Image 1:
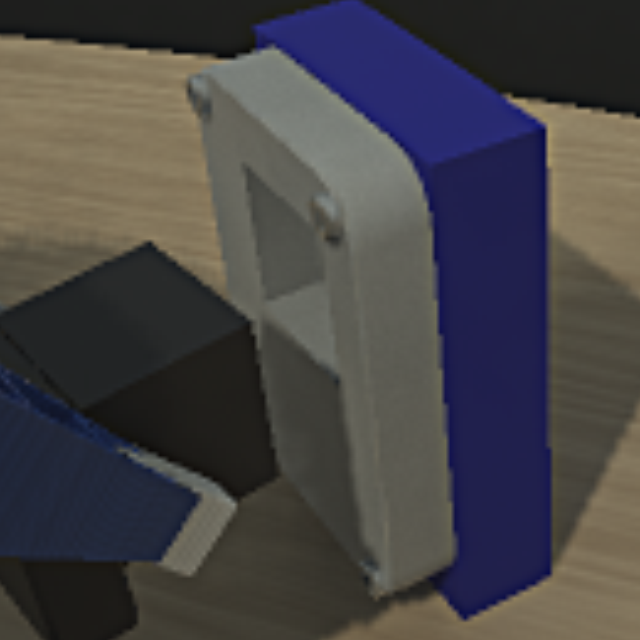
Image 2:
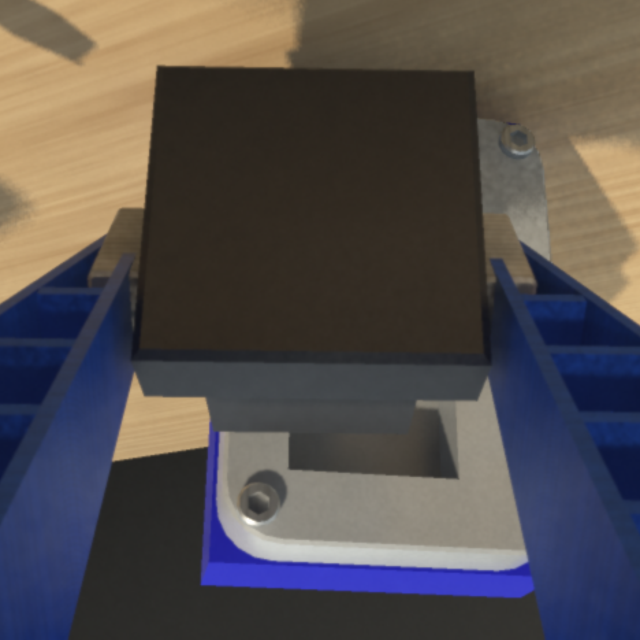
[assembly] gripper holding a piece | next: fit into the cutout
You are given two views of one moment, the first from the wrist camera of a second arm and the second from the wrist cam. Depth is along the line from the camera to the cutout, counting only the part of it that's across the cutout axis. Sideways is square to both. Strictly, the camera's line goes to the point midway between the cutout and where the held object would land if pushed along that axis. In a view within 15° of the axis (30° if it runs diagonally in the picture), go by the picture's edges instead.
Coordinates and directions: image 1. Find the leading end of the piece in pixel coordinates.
[213, 358]

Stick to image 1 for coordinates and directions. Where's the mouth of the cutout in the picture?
[290, 272]

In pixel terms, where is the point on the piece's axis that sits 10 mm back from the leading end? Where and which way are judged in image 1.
[154, 388]

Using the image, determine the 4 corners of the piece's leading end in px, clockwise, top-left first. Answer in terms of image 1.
[149, 240], [252, 321], [279, 476], [181, 388]

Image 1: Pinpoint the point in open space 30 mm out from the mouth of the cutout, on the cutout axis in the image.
[111, 341]

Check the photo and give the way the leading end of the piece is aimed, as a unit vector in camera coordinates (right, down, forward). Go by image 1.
[0.73, -0.45, 0.51]

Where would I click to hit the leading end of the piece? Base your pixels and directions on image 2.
[312, 343]

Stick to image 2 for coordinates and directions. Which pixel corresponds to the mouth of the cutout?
[373, 392]

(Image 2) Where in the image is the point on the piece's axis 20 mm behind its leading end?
[312, 283]

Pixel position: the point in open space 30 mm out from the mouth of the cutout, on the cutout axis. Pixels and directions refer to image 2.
[418, 317]

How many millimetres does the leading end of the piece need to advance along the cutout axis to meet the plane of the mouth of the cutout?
18.8 mm

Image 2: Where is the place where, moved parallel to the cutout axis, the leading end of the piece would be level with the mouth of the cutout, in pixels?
[293, 388]

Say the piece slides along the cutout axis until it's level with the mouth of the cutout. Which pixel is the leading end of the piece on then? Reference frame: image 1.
[329, 312]

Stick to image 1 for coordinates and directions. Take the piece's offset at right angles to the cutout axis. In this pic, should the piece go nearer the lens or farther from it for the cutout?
Farther

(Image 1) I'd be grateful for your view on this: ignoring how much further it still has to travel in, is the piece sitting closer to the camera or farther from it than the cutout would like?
closer

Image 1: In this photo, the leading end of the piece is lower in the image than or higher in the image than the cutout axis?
lower

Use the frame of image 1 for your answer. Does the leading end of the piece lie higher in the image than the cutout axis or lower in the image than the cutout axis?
lower

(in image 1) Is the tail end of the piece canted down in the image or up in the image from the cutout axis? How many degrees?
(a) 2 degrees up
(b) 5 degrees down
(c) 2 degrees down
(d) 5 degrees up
b

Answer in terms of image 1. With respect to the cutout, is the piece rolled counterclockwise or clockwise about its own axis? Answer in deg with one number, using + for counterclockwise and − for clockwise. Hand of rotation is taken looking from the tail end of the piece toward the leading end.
0

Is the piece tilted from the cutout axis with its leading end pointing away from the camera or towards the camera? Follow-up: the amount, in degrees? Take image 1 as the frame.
7 degrees away

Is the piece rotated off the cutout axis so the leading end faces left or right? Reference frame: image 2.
right

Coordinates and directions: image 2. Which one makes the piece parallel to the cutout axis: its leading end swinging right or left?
left
